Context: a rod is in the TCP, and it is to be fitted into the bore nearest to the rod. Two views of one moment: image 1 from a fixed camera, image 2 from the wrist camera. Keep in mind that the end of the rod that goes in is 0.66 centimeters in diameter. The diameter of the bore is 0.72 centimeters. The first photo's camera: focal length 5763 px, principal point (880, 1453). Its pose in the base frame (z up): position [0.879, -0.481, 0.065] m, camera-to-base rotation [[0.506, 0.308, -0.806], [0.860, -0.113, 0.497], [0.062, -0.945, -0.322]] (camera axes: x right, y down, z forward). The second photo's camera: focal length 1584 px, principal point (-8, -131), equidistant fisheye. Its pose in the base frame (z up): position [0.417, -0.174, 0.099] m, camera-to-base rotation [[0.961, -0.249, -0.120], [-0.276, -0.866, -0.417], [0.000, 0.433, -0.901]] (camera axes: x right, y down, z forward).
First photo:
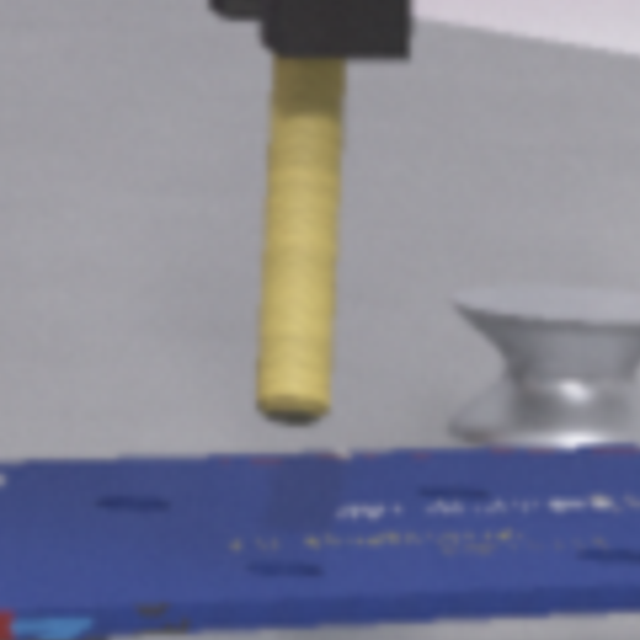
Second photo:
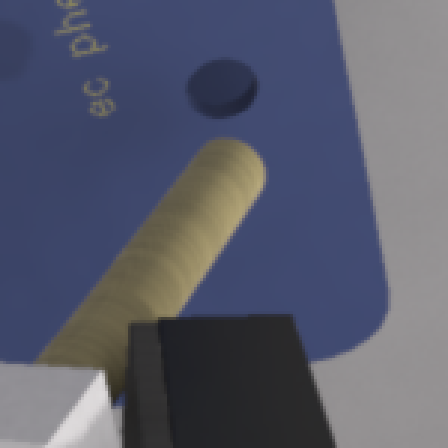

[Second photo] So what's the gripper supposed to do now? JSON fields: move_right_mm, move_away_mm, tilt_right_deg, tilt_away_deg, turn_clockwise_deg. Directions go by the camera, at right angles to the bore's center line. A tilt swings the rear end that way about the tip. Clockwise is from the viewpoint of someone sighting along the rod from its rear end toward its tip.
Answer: {"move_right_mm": 0.5, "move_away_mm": 0.6, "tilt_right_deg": 24, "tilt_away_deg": 13, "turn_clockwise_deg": 0}
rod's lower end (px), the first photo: (292, 417)
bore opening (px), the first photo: (283, 569)
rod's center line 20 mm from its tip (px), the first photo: (302, 200)
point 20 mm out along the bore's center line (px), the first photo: (290, 343)
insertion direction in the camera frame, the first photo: [-0.06, 0.94, 0.32]
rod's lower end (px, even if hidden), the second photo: (233, 166)
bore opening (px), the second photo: (222, 89)
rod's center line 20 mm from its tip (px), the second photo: (151, 279)
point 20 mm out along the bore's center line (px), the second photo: (249, 214)
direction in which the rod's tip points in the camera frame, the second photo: [0.45, -0.30, 0.84]
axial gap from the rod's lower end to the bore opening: 13.4 mm
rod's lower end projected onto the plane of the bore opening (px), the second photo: (215, 85)
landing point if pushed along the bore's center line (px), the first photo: (287, 568)

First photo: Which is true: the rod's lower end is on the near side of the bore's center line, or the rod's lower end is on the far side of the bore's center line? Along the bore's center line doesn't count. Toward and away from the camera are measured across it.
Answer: far side
